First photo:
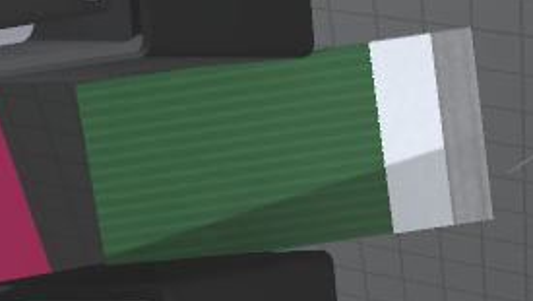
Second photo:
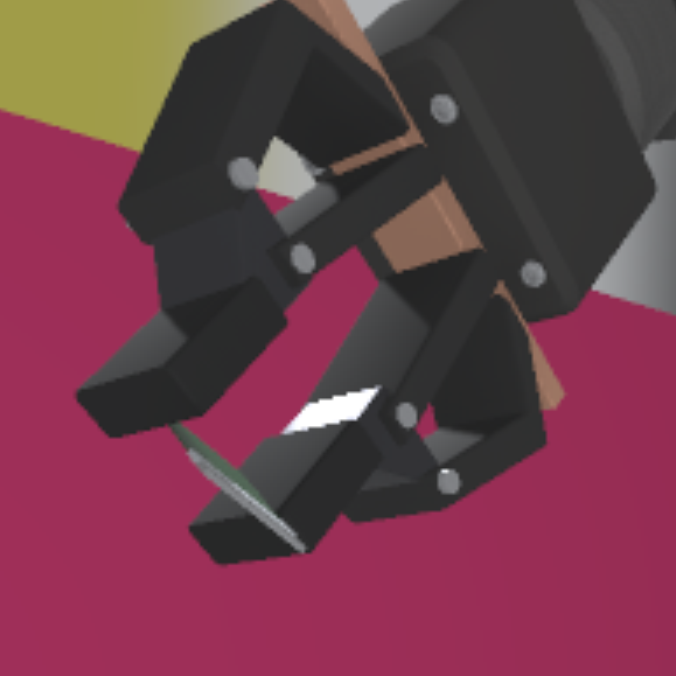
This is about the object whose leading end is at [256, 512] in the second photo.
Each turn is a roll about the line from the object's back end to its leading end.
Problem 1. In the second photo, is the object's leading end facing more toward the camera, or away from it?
Toward

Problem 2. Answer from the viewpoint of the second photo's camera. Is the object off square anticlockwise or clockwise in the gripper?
Anticlockwise
